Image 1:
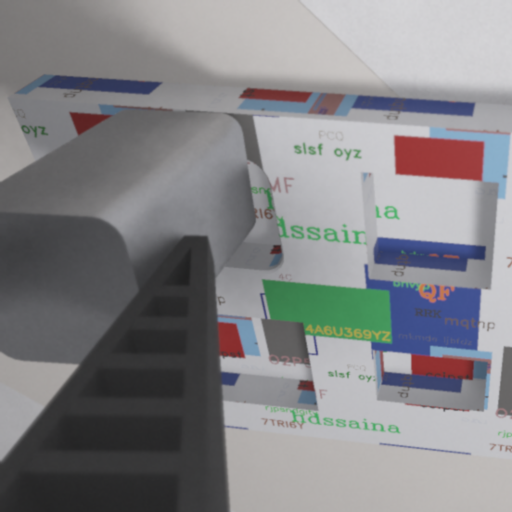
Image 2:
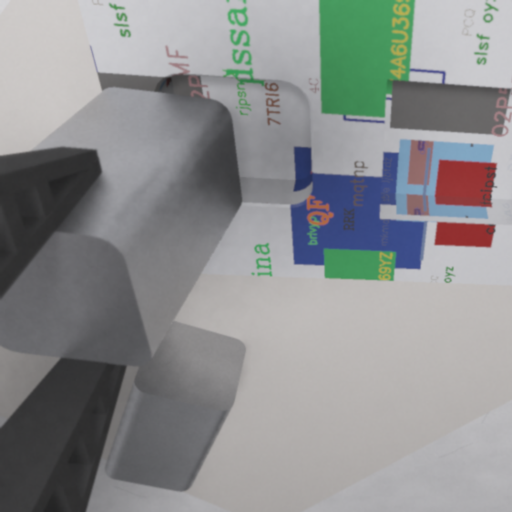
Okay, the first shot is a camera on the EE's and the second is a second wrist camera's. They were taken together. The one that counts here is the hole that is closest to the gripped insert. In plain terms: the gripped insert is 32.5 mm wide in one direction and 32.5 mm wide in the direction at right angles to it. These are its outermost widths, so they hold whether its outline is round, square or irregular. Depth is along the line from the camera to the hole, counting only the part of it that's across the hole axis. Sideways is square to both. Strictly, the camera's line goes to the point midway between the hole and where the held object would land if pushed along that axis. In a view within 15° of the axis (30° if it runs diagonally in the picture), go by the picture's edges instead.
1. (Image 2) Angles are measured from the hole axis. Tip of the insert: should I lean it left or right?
Left.
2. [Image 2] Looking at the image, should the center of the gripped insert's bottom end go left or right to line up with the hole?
Right
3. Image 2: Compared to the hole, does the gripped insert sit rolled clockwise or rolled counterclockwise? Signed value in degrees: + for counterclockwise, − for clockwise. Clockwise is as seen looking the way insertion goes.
1
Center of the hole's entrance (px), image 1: (210,215)
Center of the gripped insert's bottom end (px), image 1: (187,173)
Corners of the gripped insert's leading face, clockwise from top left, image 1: (109,108), (239,113), (258,233), (140,227)
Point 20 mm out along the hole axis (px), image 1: (177,260)
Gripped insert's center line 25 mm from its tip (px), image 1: (139,217)
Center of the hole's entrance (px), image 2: (239,146)
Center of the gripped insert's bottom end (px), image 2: (174,153)
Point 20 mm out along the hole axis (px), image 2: (224,189)
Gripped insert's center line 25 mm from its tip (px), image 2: (129,206)
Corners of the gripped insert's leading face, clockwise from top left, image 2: (95,85), (230,100), (244,213), (125,199)
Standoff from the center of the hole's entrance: 4.0 mm
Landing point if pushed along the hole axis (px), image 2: (178,145)
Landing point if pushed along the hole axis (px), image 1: (194,165)
